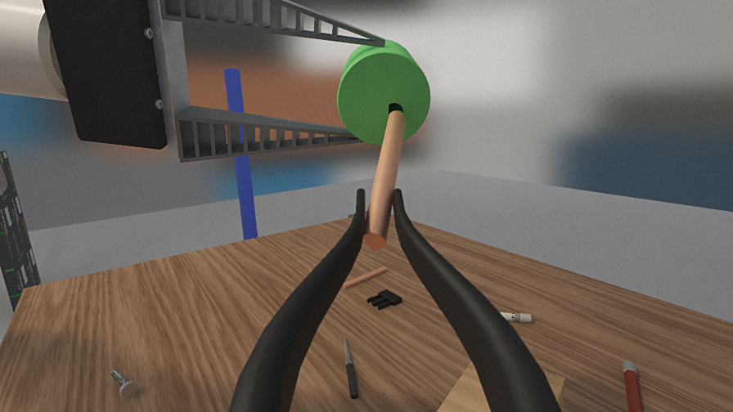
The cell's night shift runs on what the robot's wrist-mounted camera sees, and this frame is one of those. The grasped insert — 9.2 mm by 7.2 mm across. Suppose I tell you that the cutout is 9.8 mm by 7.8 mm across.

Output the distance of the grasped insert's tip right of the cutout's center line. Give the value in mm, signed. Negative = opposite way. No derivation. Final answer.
0.6

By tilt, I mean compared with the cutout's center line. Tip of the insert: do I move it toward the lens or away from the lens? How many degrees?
Away from the lens, 11°

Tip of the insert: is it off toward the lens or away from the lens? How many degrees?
Toward the lens, 11°

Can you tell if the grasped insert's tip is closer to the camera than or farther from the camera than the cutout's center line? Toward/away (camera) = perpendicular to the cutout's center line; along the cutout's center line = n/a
Farther

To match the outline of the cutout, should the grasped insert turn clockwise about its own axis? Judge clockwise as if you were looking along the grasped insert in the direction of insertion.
Yes

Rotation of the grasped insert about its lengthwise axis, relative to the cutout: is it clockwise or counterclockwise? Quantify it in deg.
25° counterclockwise

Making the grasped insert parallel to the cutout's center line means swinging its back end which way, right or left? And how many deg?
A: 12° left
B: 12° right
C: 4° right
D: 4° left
B
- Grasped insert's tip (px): [396, 118]
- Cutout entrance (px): [394, 112]
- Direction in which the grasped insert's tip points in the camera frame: [0.16, -0.67, 0.72]
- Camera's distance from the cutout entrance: 20.0 cm
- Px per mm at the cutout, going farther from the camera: 1.9
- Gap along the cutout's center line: 1.8 mm
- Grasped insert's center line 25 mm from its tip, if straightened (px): [400, 134]
